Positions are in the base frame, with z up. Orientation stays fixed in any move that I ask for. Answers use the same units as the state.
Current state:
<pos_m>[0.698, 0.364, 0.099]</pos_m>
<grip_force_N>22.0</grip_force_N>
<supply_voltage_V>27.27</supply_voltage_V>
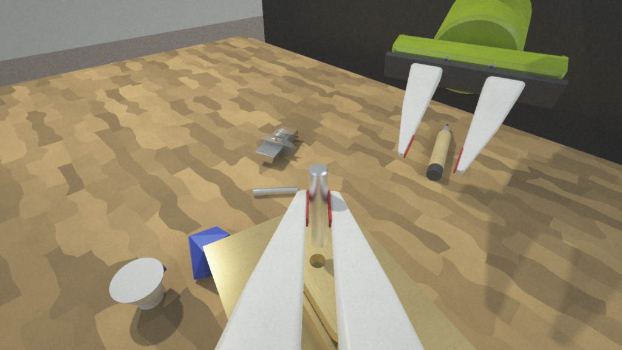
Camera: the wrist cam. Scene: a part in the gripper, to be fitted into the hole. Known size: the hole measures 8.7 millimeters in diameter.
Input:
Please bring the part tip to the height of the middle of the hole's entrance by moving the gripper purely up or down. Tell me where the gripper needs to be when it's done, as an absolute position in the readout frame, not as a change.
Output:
[0.698, 0.364, 0.089]
